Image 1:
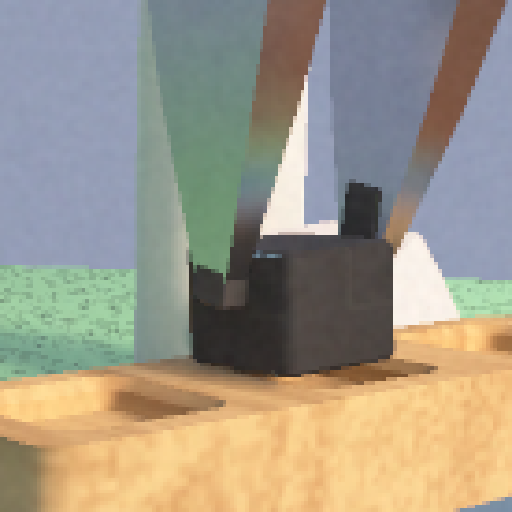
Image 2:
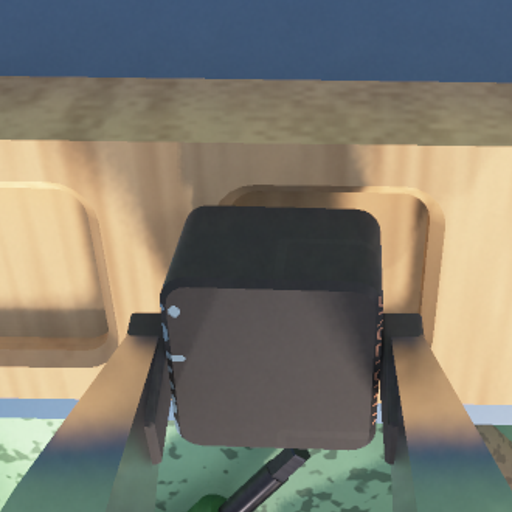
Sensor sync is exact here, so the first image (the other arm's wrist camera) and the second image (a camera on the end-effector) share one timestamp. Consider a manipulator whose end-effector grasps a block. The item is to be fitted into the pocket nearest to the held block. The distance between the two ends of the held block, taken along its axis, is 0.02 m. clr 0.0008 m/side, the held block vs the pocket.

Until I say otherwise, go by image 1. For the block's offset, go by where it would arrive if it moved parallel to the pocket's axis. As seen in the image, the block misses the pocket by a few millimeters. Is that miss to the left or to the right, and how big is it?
To the left, 5.1 mm

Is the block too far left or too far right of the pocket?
left

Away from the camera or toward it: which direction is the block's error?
Toward the camera.

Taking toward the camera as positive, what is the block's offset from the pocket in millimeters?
4.0 mm
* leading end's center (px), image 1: [292, 359]
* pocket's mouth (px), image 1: [321, 365]
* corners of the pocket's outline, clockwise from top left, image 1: [206, 363], [323, 346], [436, 368], [318, 388]
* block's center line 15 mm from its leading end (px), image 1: [290, 273]
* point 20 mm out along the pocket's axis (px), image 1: [323, 252]
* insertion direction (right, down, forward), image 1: [-0.02, 1.00, 0.09]
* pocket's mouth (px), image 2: [328, 286]
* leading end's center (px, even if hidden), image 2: [284, 288]
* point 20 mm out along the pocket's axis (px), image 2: [327, 371]
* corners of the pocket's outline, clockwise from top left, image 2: [225, 197], [433, 200], [417, 362], [236, 360]
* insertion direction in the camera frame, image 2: [0.01, -0.62, 0.78]
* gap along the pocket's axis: 1.7 mm
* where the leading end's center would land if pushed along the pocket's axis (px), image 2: [285, 282]
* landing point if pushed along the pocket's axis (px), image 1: [292, 369]

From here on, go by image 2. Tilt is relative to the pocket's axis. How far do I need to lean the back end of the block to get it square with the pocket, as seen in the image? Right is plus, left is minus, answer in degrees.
2°

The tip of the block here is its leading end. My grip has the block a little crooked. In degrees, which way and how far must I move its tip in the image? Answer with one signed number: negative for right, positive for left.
2°
